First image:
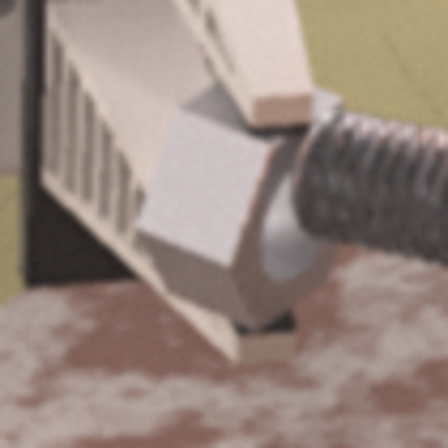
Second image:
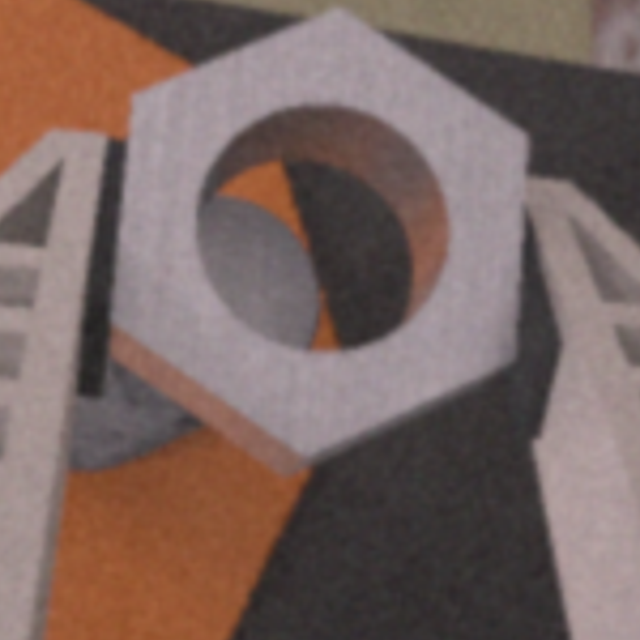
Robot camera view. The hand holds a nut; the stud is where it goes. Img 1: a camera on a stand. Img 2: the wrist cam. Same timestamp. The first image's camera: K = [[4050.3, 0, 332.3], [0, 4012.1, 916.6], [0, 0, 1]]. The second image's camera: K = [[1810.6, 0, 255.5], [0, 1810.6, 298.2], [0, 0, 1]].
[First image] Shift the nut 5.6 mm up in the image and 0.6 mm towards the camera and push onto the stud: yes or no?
No. Swing the nut's back end 8.6° down in the image and 4.8° away from the camera, pivoting on its leading end. Then make that move, and slide it straight on.
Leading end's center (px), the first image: [300, 216]
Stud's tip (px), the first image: [324, 173]
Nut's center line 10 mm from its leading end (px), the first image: [231, 188]
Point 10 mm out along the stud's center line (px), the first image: [254, 158]
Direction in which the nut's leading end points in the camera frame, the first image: [0.83, 0.41, -0.38]
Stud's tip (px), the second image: [219, 297]
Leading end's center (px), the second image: [300, 270]
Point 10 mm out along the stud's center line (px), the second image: [255, 271]
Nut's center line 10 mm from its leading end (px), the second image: [316, 239]
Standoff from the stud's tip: 2.3 mm
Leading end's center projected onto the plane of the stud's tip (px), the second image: [291, 276]
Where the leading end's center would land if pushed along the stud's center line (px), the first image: [316, 219]
